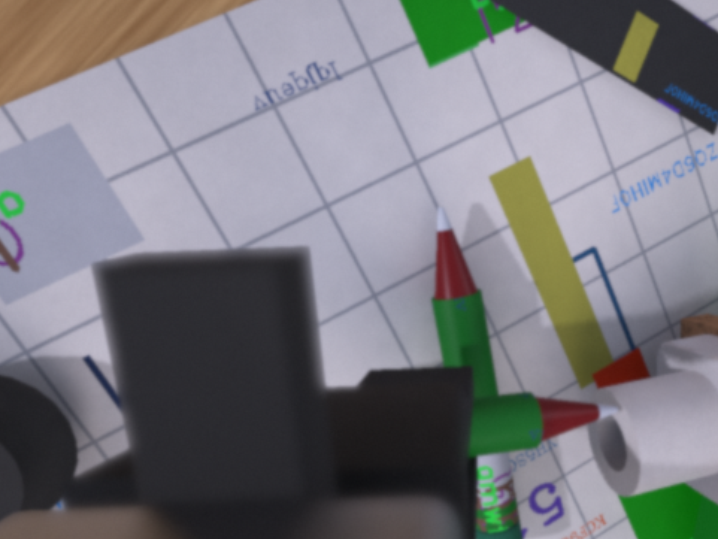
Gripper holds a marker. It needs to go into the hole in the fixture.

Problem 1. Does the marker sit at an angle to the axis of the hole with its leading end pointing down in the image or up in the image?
Down

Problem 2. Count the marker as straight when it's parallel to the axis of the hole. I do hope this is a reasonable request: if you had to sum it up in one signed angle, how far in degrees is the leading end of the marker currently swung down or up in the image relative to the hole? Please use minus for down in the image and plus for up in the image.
-5°

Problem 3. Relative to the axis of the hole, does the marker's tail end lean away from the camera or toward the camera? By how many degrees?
2 degrees toward

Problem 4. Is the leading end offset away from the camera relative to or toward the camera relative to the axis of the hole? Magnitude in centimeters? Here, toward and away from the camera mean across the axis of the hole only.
1.06 cm toward

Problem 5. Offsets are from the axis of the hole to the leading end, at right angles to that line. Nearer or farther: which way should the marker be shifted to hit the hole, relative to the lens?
Farther

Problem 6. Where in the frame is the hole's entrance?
[611, 442]

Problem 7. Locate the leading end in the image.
[616, 409]

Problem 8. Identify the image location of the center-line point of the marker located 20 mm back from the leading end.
[538, 419]

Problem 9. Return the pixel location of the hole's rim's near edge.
[624, 440]

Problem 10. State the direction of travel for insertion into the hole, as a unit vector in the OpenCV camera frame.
[0.94, -0.18, 0.28]

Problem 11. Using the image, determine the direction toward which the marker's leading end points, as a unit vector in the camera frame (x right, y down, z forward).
[0.95, -0.09, 0.30]

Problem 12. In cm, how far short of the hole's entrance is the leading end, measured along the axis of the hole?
0.16 cm

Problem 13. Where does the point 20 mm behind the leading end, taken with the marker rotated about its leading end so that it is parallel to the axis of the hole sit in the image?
[539, 426]

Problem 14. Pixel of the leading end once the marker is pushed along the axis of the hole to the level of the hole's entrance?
[622, 408]
